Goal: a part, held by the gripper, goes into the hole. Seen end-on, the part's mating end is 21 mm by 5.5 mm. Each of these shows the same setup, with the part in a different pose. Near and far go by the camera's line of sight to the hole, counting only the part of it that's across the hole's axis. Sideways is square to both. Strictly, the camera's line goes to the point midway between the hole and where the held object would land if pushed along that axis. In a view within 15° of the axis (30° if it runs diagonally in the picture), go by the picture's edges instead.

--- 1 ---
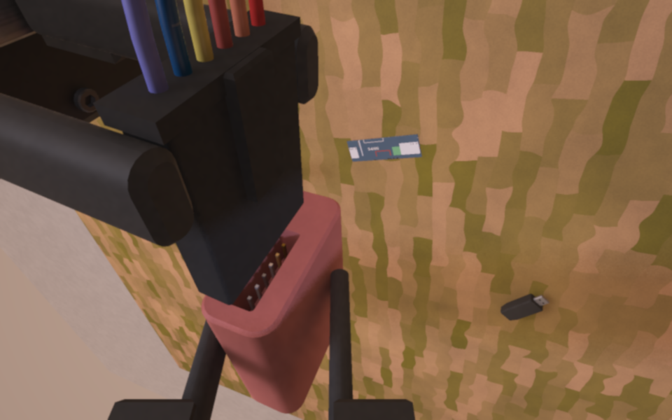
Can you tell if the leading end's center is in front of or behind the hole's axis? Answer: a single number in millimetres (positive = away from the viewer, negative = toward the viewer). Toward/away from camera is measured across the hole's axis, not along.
-12.9
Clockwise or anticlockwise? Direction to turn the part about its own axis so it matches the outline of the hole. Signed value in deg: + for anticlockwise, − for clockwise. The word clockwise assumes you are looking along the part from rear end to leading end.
1
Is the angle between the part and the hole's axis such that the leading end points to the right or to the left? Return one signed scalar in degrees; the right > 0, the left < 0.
-3
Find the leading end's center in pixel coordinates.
(256, 242)

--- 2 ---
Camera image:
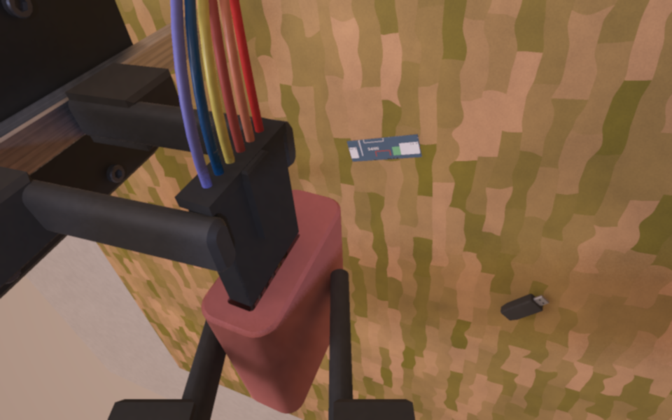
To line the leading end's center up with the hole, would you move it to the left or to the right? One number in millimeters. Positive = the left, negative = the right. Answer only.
0.3
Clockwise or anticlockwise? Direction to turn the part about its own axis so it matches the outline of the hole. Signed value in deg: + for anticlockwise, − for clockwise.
0
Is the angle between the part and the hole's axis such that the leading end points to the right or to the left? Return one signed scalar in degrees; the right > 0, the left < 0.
0
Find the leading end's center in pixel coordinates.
(266, 262)

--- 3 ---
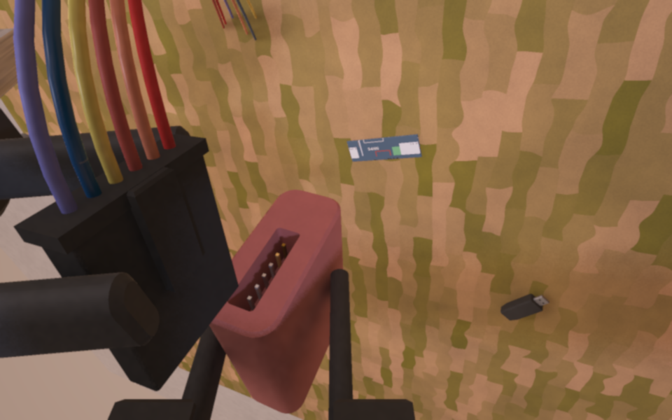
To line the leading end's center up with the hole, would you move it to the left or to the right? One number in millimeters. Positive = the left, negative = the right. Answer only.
-16.5
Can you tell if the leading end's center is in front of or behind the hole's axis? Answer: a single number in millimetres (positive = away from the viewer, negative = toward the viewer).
-12.6
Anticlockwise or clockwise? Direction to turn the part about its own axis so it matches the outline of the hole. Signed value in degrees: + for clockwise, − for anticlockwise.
3
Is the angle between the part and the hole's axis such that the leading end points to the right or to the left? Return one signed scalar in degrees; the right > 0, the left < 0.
-5
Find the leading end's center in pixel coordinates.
(190, 328)

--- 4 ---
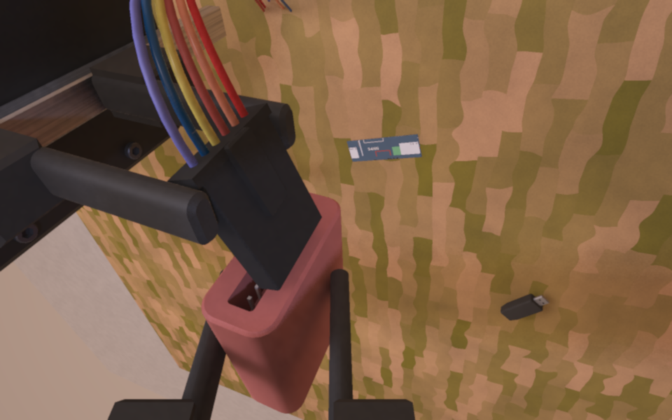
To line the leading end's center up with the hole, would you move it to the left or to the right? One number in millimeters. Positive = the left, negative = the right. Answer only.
6.3
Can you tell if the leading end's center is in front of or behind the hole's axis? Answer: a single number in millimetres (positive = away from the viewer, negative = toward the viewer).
0.3
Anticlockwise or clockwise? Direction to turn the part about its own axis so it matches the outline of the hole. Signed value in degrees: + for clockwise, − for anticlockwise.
0
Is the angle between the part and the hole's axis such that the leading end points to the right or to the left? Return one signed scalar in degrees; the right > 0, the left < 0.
16
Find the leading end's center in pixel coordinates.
(293, 250)

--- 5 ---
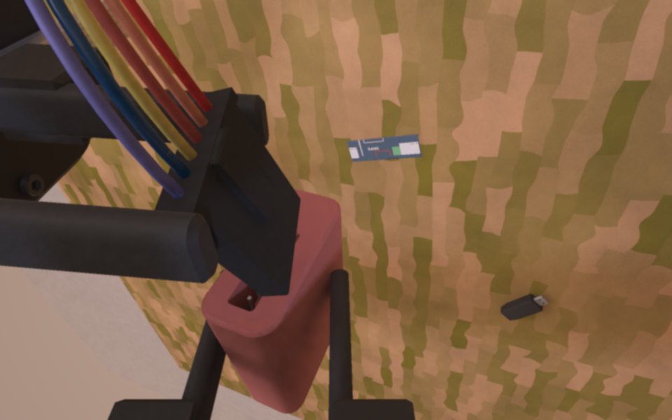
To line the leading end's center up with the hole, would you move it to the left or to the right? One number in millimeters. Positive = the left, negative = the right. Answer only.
4.3
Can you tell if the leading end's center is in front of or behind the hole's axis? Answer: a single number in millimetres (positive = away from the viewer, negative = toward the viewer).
-3.2
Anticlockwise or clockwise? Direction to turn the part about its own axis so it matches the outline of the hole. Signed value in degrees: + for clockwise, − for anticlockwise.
17
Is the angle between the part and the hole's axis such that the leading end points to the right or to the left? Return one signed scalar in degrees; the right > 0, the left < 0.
18
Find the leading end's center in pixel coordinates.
(282, 244)

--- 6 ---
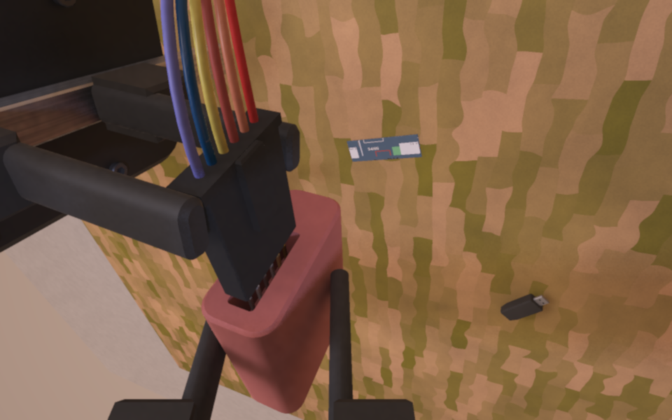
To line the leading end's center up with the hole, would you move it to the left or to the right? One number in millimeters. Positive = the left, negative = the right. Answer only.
-0.1
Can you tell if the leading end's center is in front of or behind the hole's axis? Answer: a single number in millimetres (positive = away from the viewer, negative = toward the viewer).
0.1
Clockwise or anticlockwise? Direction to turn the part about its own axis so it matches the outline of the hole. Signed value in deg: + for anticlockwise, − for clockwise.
0
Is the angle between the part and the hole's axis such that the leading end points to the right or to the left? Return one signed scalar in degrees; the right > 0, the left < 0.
0
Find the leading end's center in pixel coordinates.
(263, 257)

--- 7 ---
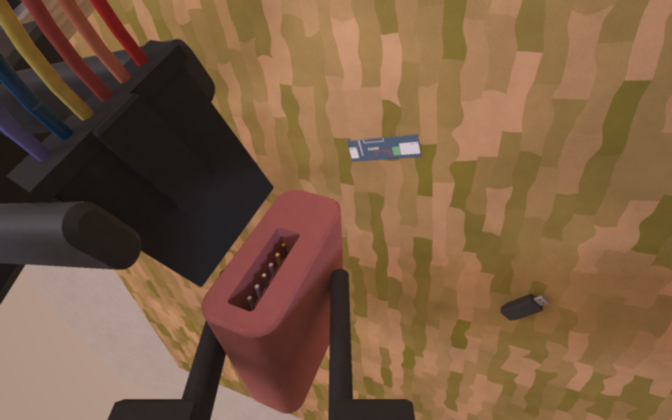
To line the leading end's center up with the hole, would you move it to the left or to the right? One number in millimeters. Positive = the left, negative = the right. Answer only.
-4.4
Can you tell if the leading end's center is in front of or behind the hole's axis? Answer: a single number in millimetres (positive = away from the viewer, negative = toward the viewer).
-3.6
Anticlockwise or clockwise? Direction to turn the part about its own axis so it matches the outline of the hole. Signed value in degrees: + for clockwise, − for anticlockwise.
-11
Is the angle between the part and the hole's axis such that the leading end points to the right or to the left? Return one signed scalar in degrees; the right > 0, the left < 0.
18
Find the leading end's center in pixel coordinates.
(230, 230)

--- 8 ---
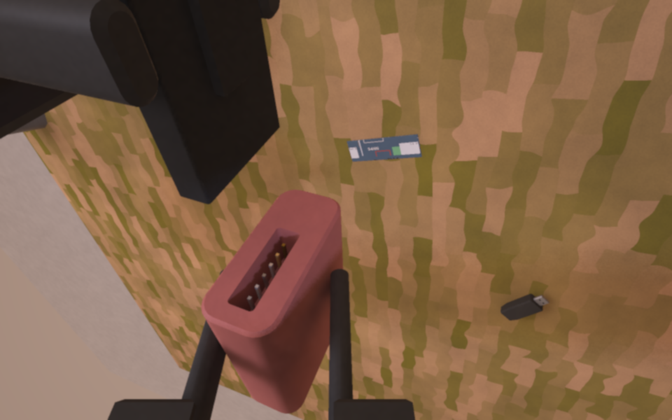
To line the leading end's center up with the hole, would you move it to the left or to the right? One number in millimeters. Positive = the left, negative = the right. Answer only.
0.0
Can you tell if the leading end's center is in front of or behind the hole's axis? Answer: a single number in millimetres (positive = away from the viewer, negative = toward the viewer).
0.0
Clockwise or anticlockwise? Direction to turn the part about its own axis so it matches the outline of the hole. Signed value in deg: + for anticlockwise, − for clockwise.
0
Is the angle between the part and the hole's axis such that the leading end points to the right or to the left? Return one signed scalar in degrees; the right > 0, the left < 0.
0
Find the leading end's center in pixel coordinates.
(235, 158)
